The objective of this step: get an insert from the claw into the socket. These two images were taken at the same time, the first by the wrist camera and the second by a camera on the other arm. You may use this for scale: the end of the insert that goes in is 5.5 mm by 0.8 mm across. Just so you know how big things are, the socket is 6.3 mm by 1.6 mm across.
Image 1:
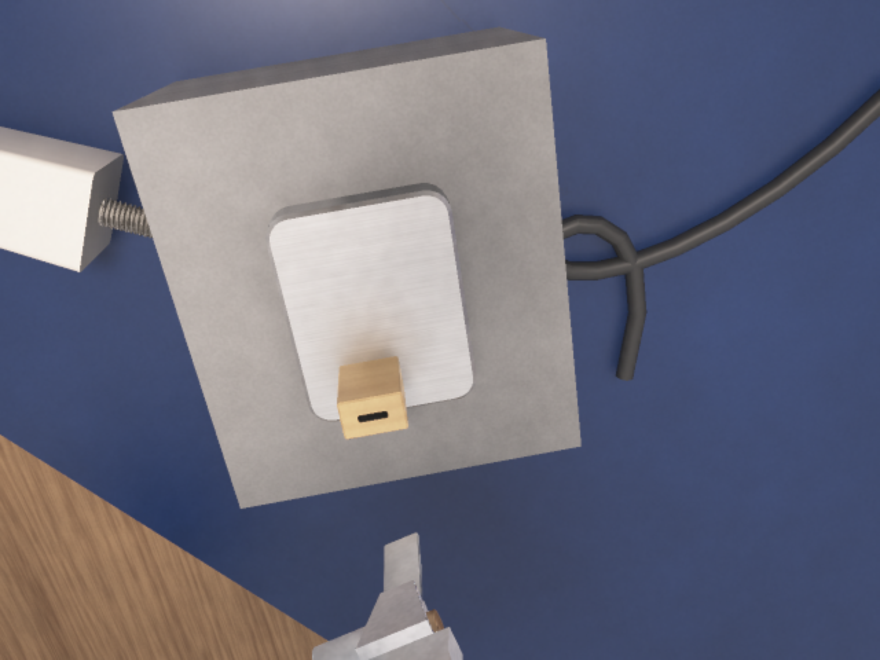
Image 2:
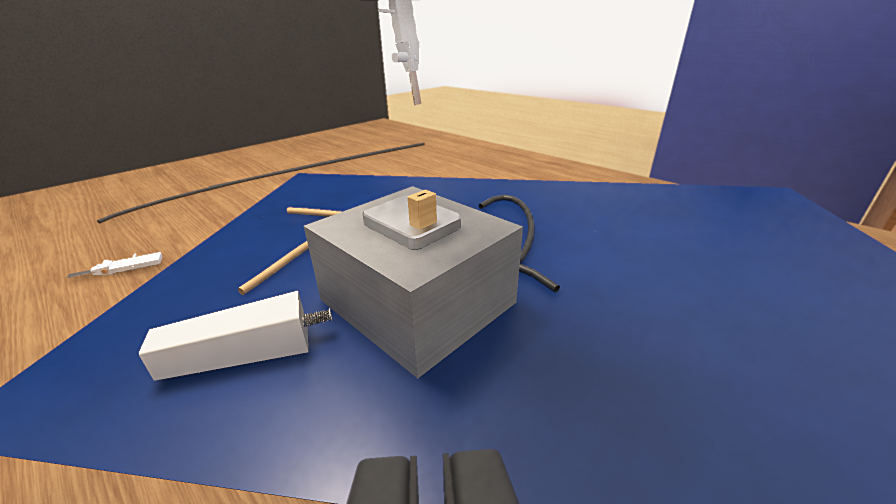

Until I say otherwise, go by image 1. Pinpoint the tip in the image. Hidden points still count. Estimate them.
[401, 541]

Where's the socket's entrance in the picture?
[372, 416]

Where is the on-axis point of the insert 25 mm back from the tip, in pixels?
[404, 646]

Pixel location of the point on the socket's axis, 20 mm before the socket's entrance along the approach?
[374, 471]

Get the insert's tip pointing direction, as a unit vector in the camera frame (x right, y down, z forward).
[-0.06, -0.24, 0.97]

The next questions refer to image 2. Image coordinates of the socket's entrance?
[421, 194]

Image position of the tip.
[417, 104]

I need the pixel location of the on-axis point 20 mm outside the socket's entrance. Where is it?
[419, 158]

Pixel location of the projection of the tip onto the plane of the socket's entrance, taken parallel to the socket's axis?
[422, 190]

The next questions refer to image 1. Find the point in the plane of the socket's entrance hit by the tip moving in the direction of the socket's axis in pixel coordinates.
[390, 395]

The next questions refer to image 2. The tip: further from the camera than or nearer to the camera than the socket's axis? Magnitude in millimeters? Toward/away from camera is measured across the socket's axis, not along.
Further, 6.1 mm

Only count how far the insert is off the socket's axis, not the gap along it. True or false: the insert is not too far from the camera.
False

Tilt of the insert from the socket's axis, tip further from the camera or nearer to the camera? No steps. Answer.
Nearer

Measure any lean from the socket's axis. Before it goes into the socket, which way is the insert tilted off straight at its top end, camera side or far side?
Far side

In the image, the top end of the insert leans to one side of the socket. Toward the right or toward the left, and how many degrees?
Toward the left, 7°

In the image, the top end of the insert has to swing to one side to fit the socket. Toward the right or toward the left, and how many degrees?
Toward the right, 7°

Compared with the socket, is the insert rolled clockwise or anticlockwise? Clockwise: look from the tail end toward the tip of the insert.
Anticlockwise

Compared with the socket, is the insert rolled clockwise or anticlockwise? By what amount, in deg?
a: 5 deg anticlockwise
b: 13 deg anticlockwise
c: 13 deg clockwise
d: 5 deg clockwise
b

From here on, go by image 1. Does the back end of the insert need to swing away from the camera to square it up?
Yes

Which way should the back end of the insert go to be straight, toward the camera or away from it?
Away from the camera, by 10°.
